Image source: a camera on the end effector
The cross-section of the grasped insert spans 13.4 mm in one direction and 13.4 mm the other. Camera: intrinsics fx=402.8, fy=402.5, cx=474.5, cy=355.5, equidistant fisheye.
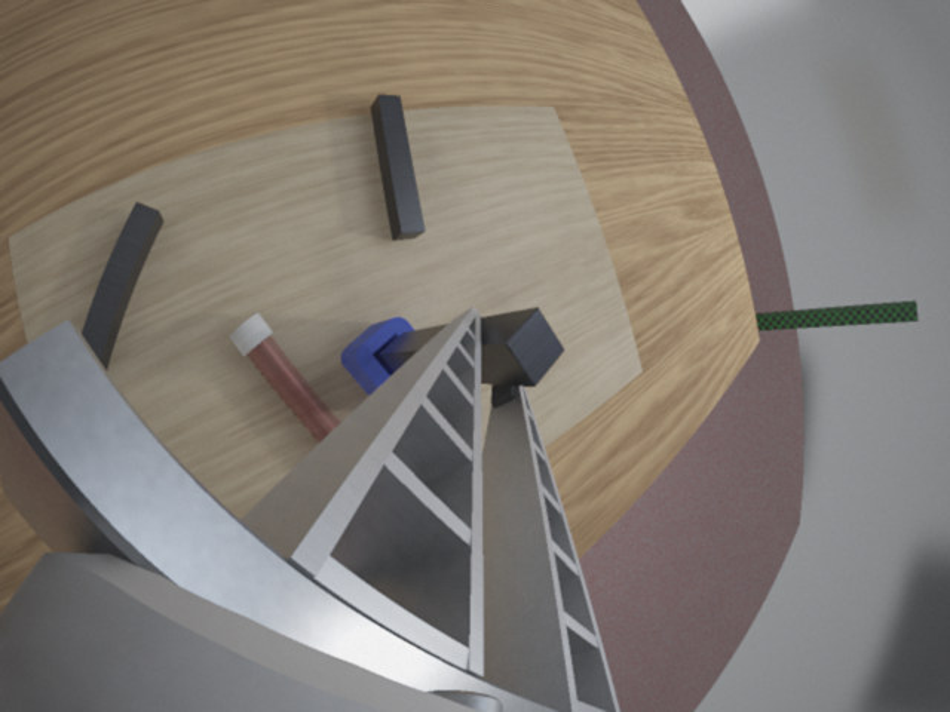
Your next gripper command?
It's lined up and straight, so slide it straight in.
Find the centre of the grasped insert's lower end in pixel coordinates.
(401, 355)
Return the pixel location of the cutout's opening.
(394, 356)
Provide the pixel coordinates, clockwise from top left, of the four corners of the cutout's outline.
(372, 354), (395, 333), (415, 358), (392, 379)
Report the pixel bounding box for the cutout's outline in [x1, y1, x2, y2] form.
[372, 333, 415, 379]
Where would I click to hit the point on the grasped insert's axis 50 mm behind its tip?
(462, 351)
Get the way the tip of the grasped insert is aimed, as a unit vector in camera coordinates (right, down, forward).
[-0.53, 0.02, 0.85]
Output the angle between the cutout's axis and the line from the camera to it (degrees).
21°
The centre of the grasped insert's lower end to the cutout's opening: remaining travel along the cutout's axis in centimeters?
0.81 cm
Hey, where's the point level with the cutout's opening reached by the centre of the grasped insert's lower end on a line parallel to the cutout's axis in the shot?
(394, 355)
